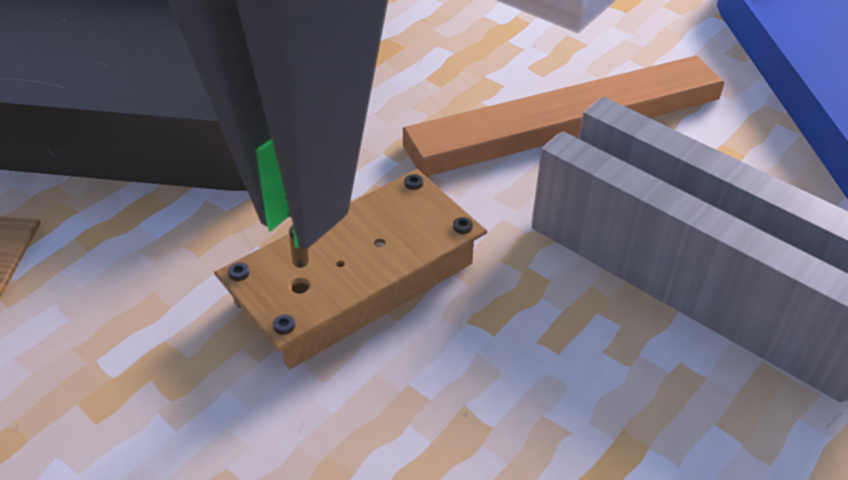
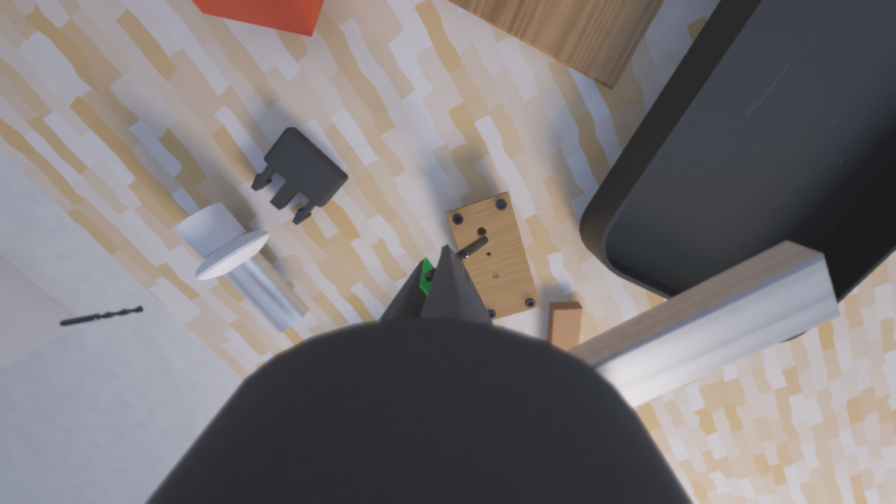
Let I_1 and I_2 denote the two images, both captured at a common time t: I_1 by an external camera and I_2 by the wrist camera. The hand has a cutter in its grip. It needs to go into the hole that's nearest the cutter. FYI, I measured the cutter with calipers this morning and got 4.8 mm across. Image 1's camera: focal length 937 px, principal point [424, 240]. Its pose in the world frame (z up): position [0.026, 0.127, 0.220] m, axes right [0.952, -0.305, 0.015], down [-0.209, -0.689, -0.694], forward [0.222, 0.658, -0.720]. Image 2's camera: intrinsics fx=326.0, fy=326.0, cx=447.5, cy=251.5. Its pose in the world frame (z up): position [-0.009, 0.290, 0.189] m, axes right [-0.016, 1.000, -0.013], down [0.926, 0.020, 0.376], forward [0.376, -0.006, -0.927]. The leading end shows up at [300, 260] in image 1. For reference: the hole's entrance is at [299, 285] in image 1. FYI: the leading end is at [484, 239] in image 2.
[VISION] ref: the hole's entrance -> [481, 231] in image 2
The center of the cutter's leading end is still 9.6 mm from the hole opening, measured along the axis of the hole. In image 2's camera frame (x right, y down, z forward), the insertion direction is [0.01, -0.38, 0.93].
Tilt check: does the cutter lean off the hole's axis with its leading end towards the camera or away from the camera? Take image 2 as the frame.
Away
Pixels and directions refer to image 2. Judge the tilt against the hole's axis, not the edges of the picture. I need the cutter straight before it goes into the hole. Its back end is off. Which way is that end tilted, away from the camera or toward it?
Toward the camera.
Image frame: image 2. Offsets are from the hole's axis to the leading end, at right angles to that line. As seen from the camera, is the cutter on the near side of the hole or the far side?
far
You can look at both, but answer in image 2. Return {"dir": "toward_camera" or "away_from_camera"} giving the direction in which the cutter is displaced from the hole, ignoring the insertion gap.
{"dir": "away_from_camera"}
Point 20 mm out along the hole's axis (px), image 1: [293, 237]
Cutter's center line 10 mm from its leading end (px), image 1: [299, 250]
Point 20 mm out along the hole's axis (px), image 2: [484, 244]
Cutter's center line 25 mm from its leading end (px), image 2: [464, 253]
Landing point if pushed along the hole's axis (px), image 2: [482, 233]
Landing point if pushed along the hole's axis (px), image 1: [303, 282]
